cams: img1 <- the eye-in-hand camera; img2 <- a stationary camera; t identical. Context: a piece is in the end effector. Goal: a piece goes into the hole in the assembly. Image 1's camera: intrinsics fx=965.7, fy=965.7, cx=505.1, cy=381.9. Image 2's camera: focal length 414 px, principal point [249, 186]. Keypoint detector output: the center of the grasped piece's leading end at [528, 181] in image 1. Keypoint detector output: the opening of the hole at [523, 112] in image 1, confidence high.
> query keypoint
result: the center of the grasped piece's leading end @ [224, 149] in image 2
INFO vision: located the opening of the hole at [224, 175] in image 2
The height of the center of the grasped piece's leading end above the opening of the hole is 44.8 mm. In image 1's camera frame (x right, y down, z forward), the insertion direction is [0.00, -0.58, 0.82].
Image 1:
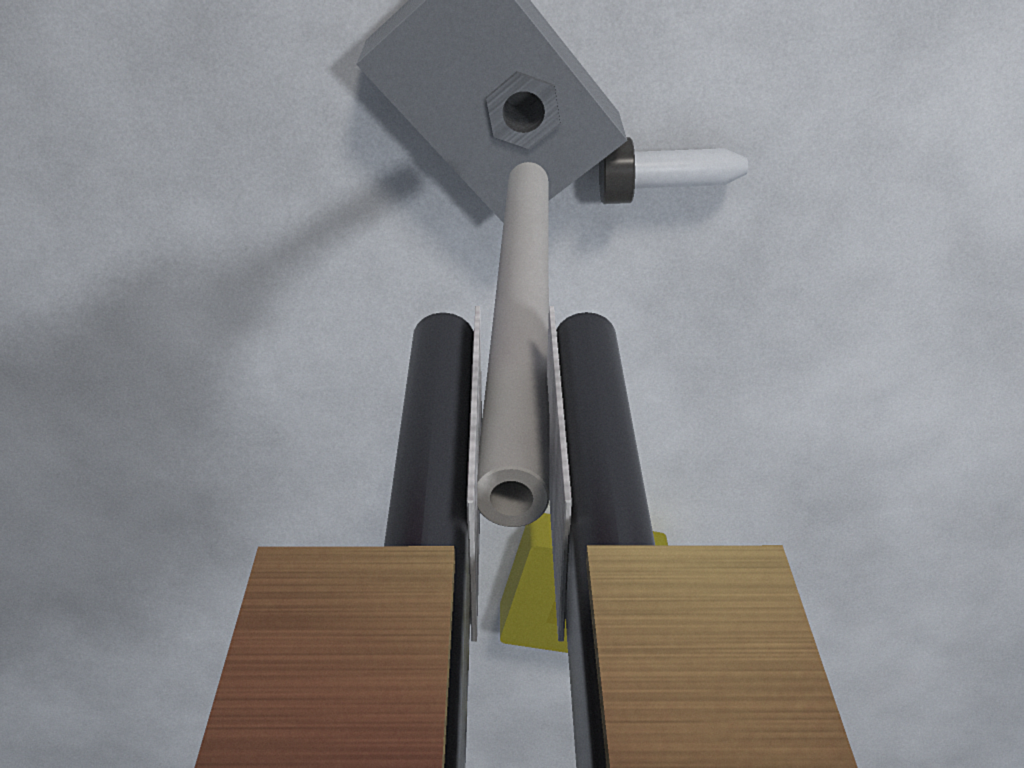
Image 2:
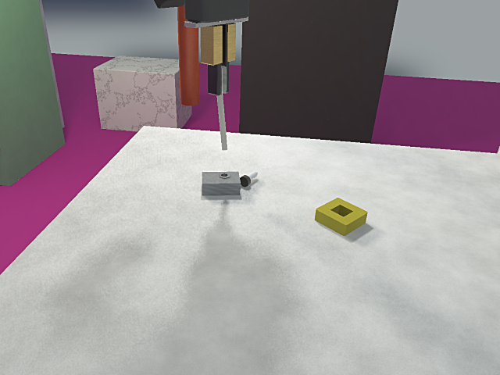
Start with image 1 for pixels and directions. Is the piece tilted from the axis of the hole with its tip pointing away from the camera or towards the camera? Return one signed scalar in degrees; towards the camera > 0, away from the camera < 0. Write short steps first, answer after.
If it were straight, the piece would be seen about 23° from end-on
It's seen about 18° from end-on
Its rear end leans 23 - 18 = 5° towards the camera, so its tip points away from the camera
Answer: -5

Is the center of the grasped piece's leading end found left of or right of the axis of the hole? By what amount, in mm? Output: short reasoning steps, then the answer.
Tip at [528, 181], hole at [523, 112]
Gap along the axis ≈ 44.8 mm
Pushed straight in, it lands at [524, 111]
Its miss has a component of 0.4 px right
Scale that way ≈ 3.88 px/mm
Offset = 0.4 / 3.88 = 0.1 mm
Answer: 0.1 mm right

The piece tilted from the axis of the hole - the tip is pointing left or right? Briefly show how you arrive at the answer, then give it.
Tip at [528, 181]
50 mm back along its center line: [523, 272]
If it were straight, that would be at [534, 296]
The difference has a component of 10.1 px left
At about 5.67 px/mm, that's 10.1 / 5.67 = 1.8 mm
Its rear end leans asin(1.8 / 50) = 2° that way, so its tip points right
Answer: Right
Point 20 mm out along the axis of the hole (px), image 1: [525, 141]
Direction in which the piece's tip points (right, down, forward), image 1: [0.04, -0.50, 0.87]
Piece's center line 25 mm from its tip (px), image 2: [223, 134]
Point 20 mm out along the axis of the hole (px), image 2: [224, 163]
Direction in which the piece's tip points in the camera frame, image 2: [0.06, 0.88, 0.46]
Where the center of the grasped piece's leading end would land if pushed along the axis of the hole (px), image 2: [224, 175]

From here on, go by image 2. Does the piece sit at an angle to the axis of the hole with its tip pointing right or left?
Right
